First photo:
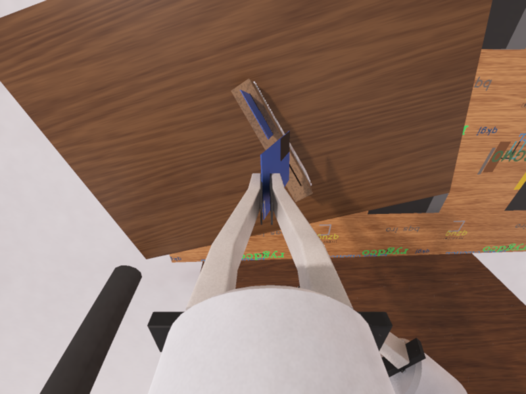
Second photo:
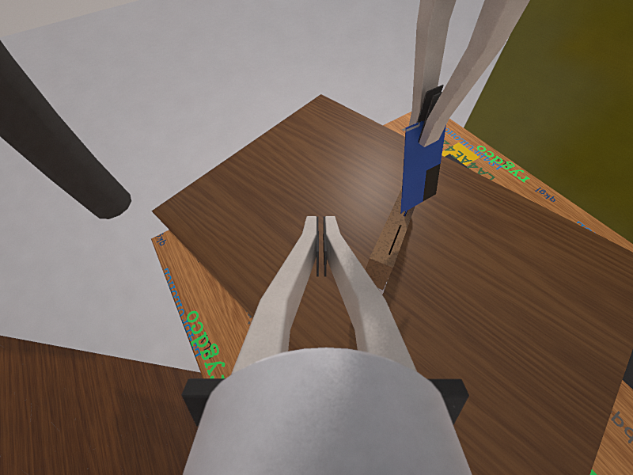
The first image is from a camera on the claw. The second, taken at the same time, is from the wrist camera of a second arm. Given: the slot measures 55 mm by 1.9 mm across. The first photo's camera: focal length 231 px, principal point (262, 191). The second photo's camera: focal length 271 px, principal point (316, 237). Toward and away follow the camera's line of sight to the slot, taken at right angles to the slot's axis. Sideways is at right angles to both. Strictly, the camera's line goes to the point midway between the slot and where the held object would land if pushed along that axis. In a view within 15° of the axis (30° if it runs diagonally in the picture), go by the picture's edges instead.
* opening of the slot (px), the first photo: (291, 167)
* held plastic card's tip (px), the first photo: (289, 156)
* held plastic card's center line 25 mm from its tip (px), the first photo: (283, 163)
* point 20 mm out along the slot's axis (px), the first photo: (290, 171)
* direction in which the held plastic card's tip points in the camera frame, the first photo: [0.33, -0.42, 0.84]
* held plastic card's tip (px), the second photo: (418, 203)
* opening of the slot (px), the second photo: (395, 238)
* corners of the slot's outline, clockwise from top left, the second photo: (400, 224), (401, 225), (390, 254), (388, 253)
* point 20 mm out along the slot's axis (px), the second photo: (400, 225)
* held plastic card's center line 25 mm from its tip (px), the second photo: (421, 182)
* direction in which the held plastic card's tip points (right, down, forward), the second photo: [0.14, 0.78, 0.61]
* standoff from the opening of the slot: 40 mm
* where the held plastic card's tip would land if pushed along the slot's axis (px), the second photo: (406, 231)
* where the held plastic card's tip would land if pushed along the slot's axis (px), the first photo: (289, 150)

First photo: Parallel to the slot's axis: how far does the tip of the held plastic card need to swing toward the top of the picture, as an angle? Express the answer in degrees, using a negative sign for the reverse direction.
-7

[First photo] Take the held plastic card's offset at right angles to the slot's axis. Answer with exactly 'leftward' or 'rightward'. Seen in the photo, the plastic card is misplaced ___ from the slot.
leftward

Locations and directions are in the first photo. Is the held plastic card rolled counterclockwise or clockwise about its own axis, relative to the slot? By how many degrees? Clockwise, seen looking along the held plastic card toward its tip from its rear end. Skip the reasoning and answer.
clockwise, 30°

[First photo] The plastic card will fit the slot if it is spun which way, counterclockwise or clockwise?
counterclockwise

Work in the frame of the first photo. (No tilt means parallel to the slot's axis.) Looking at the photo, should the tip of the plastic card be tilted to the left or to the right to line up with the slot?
To the left.

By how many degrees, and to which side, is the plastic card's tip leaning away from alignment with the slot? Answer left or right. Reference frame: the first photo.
13 degrees, right

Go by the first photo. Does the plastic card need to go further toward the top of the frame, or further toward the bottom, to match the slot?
Further toward the bottom

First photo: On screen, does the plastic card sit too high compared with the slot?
Yes
